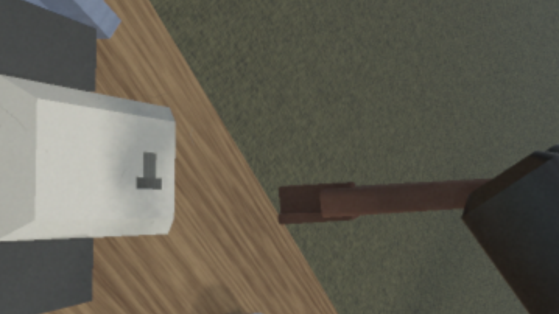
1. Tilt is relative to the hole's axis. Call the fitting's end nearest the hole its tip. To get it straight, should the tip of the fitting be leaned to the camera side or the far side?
Lean it 11° to the far side.
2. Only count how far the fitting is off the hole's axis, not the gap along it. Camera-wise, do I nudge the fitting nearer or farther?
farther
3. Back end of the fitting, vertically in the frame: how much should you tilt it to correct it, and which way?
4°, down
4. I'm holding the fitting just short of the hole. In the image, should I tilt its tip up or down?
Up
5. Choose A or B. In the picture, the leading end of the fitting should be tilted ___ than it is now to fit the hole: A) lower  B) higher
B
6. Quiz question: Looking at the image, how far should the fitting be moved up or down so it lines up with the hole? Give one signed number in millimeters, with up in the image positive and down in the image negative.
+4.4 mm
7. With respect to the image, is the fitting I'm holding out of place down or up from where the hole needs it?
down
